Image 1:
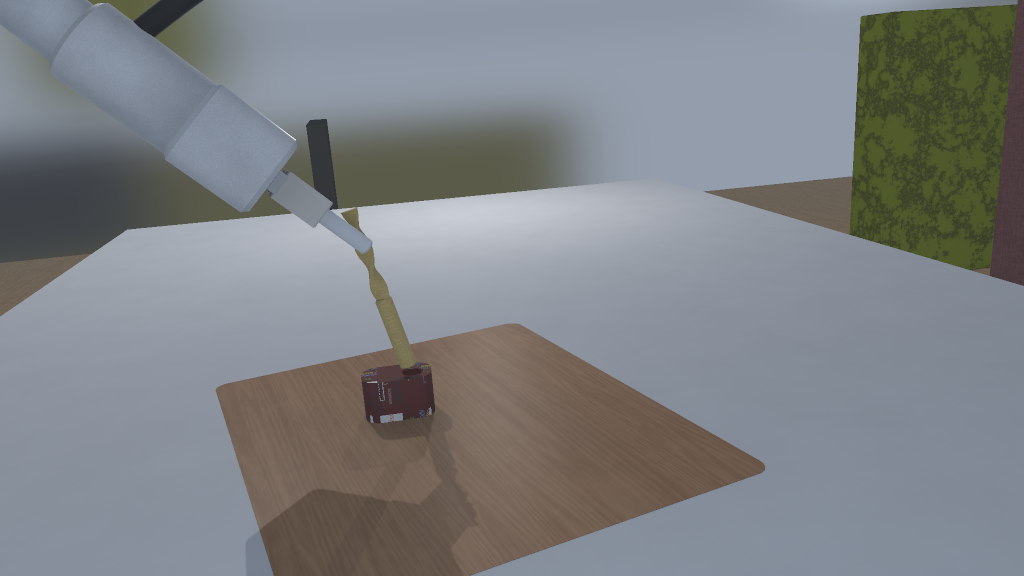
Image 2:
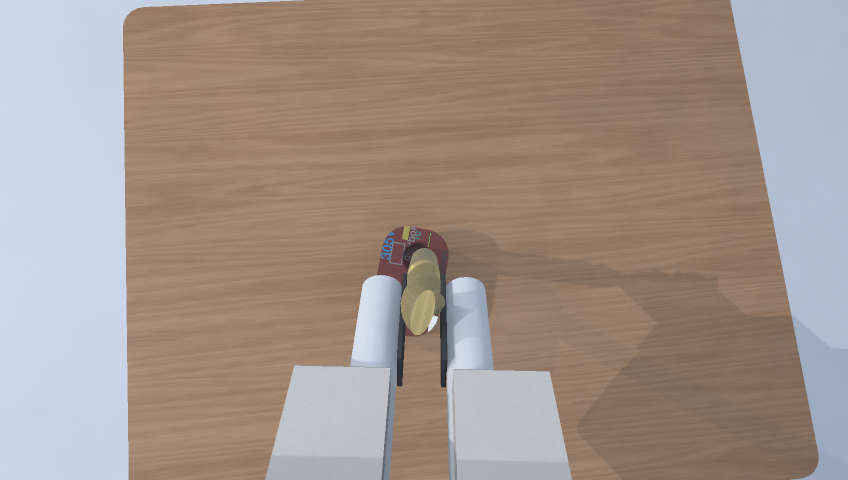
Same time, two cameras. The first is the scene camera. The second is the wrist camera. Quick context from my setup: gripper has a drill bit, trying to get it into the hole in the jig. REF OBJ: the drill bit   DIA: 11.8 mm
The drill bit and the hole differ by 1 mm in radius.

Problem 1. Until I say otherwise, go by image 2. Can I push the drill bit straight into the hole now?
Not yet. Swing the drill bit's upper end 4 deg to the right and 13 deg toward the top of the picture, pivoting on its leading end. Move the drill bit 2.2 mm to the left and 2.2 mm toward the top of the picture. Then push it straight in.
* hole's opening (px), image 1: (412, 371)
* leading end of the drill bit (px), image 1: (409, 365)
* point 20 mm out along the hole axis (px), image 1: (409, 345)
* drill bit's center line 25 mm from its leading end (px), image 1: (396, 334)
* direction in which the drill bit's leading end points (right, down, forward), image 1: [0.31, 0.91, 0.26]
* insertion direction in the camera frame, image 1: [0.07, 0.96, 0.27]
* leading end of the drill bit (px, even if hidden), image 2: (424, 260)
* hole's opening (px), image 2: (418, 257)
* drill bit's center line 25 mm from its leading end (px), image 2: (423, 267)
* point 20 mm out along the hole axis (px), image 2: (421, 251)
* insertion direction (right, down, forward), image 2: [-0.08, 0.16, 0.98]
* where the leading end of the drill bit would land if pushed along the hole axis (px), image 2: (423, 262)
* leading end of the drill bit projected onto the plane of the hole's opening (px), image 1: (409, 372)
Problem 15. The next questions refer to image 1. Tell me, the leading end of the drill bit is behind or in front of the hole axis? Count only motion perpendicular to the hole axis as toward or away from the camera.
in front
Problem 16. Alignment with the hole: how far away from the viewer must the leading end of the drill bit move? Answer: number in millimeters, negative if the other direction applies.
+2.6
